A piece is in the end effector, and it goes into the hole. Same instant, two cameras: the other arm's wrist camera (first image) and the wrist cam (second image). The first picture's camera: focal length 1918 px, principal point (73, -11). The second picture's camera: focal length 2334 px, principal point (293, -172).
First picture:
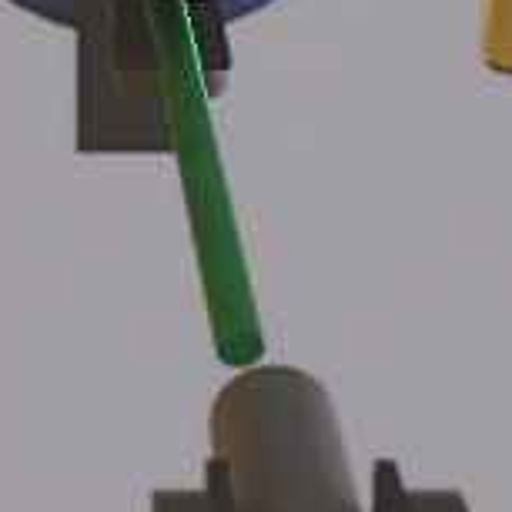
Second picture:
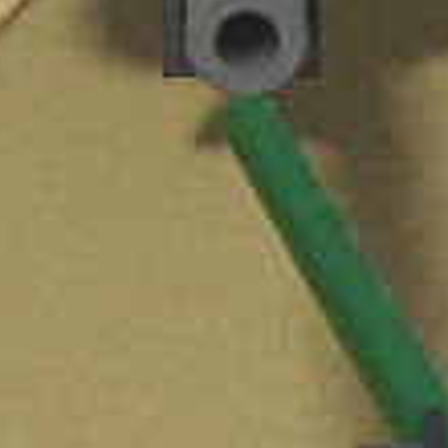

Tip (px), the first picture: (241, 349)
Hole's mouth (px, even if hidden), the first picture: (271, 419)
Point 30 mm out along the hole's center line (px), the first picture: (237, 253)
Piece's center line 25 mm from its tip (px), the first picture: (199, 163)
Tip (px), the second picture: (245, 117)
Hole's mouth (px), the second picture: (247, 41)
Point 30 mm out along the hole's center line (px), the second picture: (250, 215)
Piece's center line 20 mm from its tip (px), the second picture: (329, 260)
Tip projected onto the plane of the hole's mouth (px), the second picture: (244, 56)
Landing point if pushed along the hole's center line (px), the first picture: (254, 422)
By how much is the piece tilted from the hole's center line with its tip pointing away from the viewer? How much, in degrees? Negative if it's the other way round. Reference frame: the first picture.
+15
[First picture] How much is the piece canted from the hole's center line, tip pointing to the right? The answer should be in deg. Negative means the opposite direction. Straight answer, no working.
+1
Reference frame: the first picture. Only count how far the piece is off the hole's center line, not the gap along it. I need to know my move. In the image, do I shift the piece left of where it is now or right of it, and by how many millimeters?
Right of it, 1.2 mm
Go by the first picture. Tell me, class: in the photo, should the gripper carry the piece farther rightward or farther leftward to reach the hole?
It should carry it farther rightward.
